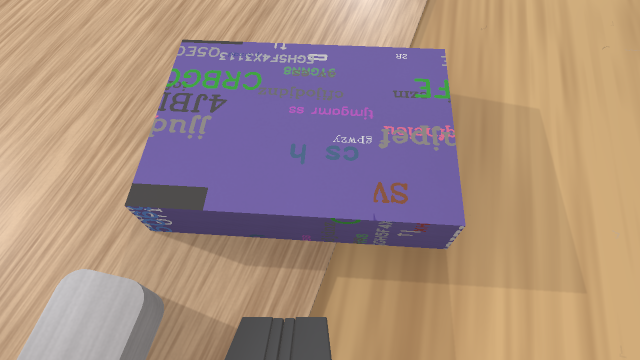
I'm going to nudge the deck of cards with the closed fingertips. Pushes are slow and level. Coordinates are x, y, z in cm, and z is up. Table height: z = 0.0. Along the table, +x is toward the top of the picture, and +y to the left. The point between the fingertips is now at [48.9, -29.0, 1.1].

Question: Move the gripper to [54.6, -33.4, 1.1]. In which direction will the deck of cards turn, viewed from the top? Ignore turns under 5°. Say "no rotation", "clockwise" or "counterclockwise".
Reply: counterclockwise

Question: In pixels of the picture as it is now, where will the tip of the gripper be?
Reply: [435, 153]

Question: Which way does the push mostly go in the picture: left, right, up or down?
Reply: up

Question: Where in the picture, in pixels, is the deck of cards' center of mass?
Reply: [304, 136]

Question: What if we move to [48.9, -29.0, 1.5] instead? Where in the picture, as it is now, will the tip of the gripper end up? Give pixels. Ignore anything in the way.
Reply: [284, 352]

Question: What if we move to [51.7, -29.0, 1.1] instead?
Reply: [290, 242]
